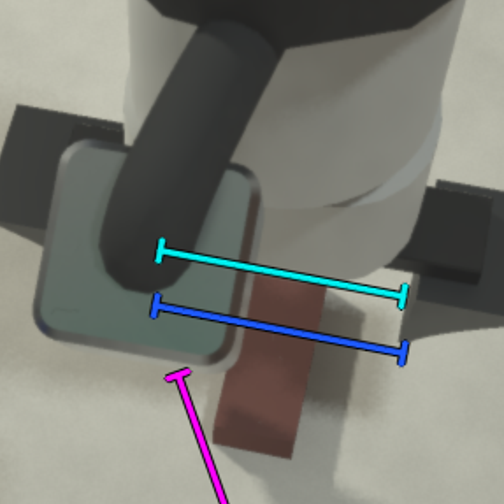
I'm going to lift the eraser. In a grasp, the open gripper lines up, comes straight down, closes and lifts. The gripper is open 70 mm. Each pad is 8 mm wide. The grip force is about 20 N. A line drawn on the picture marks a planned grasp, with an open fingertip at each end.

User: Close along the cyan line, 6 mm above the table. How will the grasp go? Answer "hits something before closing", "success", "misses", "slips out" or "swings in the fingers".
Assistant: success
